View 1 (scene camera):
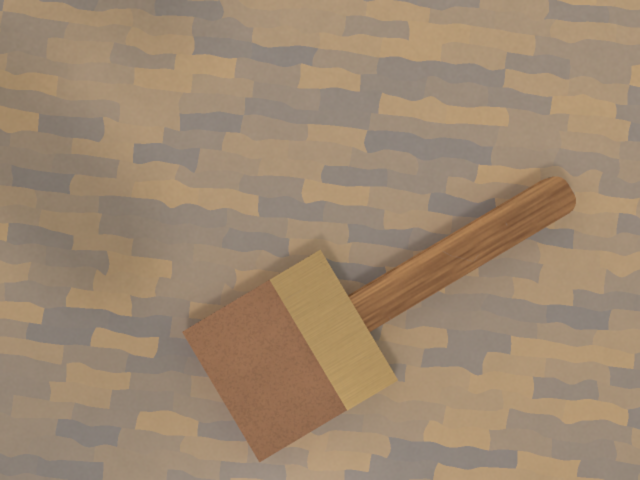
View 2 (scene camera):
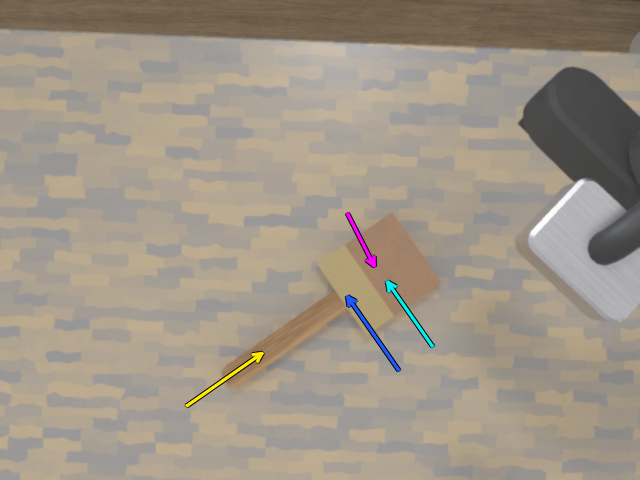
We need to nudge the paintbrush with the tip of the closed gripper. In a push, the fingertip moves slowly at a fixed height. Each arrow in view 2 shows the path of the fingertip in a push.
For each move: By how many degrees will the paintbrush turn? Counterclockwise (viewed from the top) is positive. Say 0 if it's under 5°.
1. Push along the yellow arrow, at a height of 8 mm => 0
